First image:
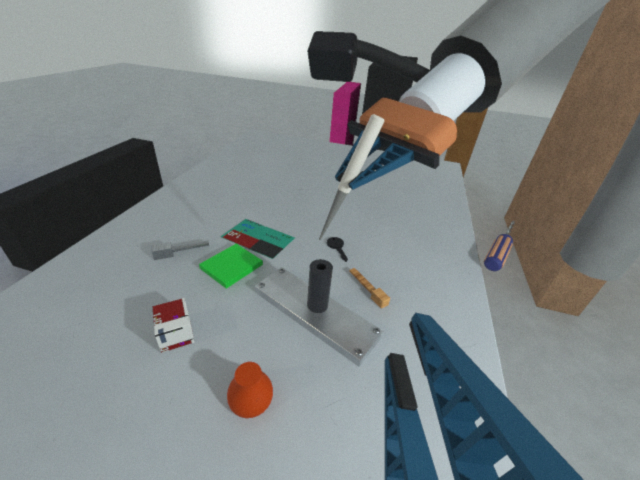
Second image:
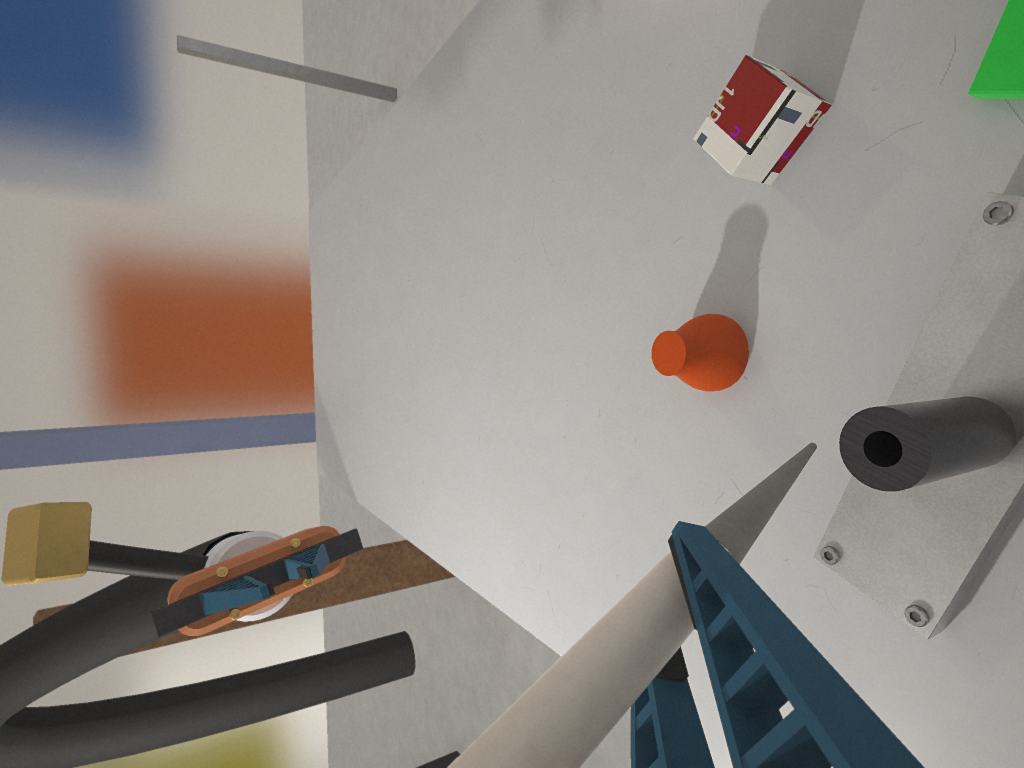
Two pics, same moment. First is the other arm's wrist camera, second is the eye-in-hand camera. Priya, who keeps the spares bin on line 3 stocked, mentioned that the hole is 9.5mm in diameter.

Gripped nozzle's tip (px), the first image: (319, 239)
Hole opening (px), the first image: (321, 266)
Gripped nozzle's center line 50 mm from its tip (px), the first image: (343, 190)
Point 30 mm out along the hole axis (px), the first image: (323, 241)
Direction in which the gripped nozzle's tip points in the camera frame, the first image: [-0.38, 0.81, 0.45]
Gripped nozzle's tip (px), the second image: (812, 446)
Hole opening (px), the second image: (882, 448)
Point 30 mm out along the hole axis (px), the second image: (816, 461)
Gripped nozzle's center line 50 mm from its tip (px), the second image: (710, 557)
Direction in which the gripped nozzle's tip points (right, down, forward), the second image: [0.71, -0.32, 0.63]
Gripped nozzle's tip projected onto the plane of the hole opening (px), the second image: (881, 434)
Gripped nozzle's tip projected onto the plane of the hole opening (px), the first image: (317, 266)
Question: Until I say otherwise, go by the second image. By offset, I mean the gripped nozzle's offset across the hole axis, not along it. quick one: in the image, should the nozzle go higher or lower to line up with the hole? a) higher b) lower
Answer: b
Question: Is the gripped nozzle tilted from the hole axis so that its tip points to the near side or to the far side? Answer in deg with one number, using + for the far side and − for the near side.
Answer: +6
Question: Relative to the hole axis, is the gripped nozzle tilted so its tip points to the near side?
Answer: No
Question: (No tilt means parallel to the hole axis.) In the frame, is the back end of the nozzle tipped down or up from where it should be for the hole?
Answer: down
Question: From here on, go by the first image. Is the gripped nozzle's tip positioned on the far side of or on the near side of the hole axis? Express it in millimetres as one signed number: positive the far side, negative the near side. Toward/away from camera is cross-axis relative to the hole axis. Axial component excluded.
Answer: +0.6
